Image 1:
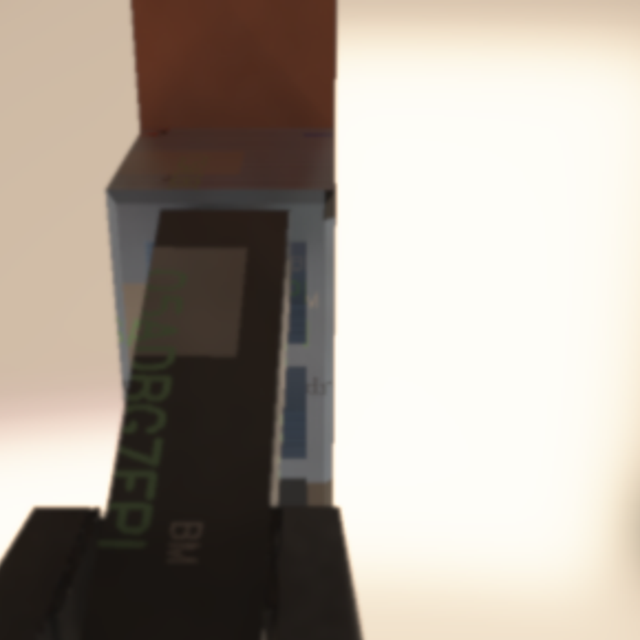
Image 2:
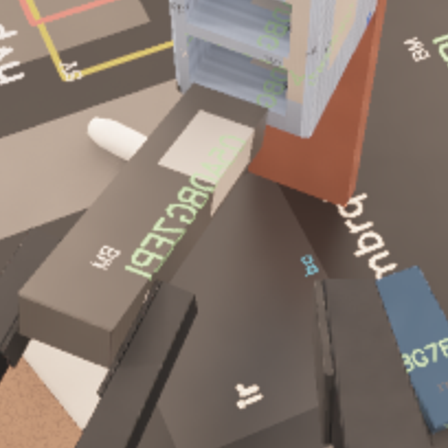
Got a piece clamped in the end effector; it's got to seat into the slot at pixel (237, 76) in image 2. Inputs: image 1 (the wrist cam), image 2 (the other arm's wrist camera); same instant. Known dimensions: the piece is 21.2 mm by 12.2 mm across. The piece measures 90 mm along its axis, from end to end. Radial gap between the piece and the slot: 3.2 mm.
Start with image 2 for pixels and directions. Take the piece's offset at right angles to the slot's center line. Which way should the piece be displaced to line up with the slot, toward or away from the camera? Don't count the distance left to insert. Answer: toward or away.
toward
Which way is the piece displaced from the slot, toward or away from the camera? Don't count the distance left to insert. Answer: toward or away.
away
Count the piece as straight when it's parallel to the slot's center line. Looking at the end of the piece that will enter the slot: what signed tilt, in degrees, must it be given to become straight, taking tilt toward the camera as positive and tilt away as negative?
19°
